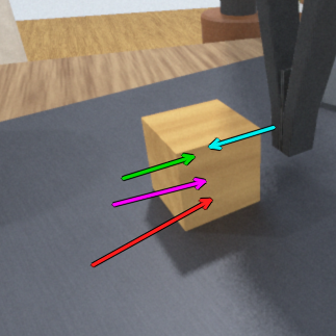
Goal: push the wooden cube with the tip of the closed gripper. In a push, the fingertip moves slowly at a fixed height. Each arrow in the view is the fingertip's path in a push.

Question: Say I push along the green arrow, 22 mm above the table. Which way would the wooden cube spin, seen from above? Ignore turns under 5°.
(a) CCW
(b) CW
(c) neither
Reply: c
